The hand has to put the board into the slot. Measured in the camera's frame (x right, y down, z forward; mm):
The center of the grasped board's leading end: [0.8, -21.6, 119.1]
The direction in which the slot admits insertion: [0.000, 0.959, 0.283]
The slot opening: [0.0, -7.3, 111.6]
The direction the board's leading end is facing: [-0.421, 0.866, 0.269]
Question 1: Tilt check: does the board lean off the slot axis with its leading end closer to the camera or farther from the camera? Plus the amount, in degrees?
0.7° farther

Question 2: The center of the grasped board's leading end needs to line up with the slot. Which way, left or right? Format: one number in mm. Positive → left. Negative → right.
0.7

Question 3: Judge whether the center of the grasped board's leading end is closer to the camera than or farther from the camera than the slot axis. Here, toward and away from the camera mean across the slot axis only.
farther

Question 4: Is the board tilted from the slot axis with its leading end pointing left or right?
left
